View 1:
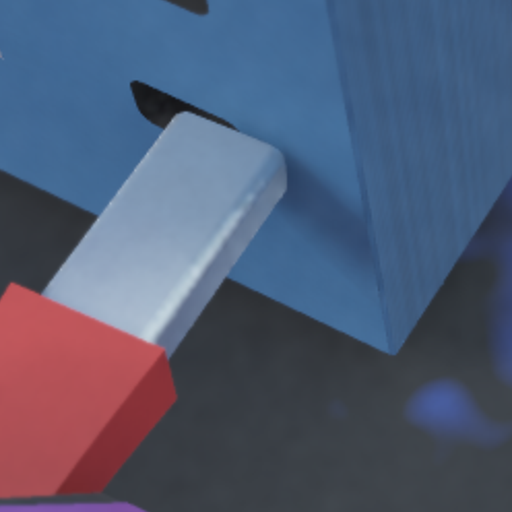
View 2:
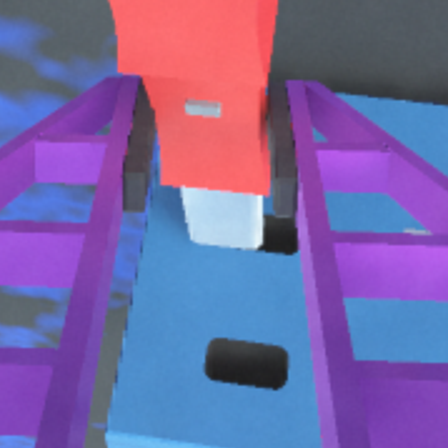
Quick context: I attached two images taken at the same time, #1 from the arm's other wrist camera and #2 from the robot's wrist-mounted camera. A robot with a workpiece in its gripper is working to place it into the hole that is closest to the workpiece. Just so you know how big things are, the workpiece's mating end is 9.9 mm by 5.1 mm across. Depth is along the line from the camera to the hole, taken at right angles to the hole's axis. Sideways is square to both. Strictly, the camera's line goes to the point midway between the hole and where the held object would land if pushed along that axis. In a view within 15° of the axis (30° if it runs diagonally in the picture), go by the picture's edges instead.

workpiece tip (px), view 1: (233, 148)
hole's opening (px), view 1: (189, 122)
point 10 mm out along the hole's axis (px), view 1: (119, 216)
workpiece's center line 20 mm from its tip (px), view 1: (96, 338)
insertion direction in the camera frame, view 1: [0.48, -0.79, 0.38]
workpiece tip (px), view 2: (226, 230)
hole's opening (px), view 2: (262, 232)
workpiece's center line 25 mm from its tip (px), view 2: (216, 147)
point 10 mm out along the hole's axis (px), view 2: (265, 196)
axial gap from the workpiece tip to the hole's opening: 0.9 mm
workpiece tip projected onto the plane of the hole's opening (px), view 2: (226, 233)
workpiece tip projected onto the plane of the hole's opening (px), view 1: (239, 140)
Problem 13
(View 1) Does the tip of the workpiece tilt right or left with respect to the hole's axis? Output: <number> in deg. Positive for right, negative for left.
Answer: 0
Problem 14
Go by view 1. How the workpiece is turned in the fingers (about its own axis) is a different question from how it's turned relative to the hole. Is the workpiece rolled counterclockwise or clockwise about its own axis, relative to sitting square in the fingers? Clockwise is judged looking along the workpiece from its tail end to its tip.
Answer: clockwise
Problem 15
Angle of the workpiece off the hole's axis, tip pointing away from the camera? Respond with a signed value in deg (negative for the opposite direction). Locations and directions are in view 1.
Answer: 6
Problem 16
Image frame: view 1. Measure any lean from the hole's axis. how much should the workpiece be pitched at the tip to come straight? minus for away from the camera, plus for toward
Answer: +6°
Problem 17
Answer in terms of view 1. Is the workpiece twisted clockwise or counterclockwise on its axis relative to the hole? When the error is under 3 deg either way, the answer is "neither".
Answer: neither
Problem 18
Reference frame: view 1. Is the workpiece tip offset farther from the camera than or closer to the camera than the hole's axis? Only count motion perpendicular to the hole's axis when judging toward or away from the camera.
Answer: closer
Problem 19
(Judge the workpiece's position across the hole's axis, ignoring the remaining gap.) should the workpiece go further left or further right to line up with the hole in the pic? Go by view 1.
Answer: further left
